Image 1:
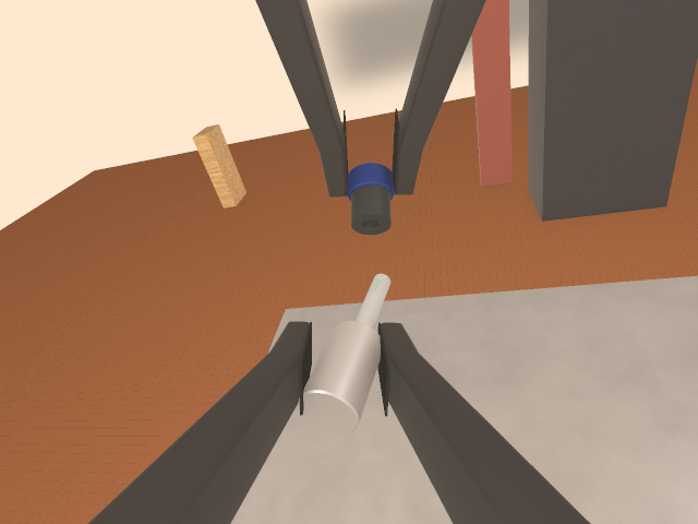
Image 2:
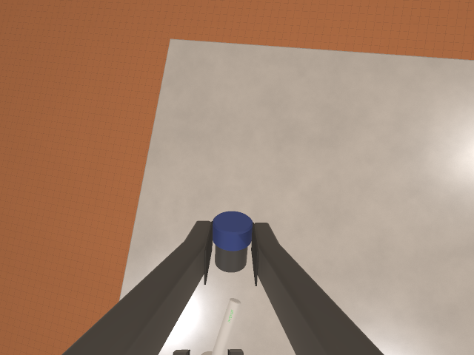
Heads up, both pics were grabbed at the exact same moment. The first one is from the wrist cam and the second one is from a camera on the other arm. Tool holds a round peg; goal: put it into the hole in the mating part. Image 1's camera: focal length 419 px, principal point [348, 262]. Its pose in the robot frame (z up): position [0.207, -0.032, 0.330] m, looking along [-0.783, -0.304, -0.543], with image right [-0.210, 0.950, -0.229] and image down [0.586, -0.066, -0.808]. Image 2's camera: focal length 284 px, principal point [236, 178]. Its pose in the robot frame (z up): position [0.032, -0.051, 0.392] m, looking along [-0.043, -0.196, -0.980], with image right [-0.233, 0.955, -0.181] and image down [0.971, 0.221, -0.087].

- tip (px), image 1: [382, 280]
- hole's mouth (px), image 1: [371, 225]
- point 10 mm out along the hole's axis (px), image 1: [371, 247]
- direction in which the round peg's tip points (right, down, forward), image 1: [0.30, -0.54, 0.78]
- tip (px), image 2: [235, 300]
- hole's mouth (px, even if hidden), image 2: [230, 261]
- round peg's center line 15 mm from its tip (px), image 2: [226, 328]
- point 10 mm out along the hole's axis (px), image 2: [229, 276]
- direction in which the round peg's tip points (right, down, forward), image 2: [0.32, -0.94, 0.08]
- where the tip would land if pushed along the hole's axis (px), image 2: [238, 264]
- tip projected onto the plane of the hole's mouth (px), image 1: [380, 222]
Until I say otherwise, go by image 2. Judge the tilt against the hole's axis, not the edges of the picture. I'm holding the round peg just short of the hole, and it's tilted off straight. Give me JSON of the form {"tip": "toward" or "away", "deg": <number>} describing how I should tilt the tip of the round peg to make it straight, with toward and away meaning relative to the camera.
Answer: {"tip": "toward", "deg": 30}
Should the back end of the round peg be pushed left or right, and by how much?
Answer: Right, 15°
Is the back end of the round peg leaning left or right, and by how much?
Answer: Left, 15°
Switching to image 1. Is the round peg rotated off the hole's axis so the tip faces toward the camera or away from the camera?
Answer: away
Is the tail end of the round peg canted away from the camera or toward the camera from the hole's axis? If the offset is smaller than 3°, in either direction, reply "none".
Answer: toward
